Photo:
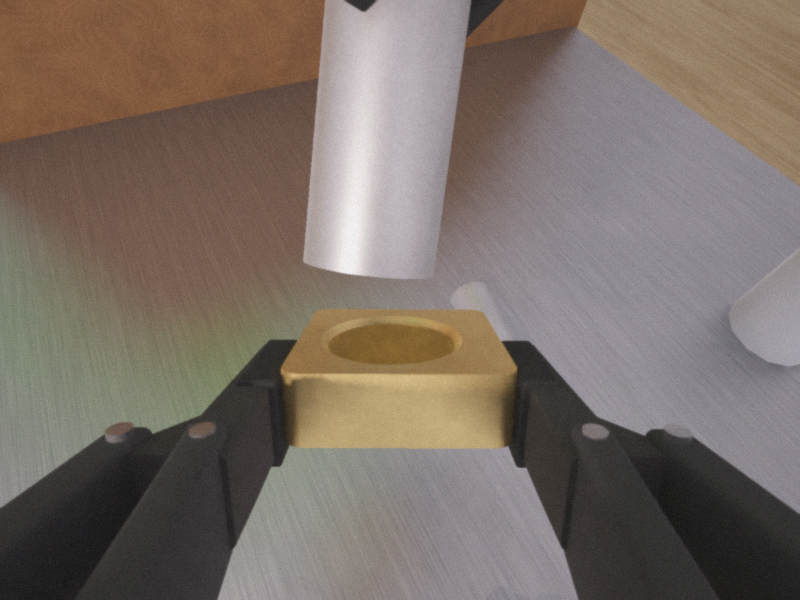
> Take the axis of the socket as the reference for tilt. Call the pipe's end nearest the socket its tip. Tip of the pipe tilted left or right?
Left
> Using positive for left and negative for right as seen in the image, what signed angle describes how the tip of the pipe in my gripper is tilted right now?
7°
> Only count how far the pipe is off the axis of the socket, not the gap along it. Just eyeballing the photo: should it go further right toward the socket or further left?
It should go further right.
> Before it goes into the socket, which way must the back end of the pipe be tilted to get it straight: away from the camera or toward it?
The back end must be tilted 5° toward the camera.
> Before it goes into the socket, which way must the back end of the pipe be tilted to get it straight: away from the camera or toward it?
The back end must be tilted 5° toward the camera.
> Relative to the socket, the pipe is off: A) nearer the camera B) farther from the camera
A
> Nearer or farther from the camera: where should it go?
farther
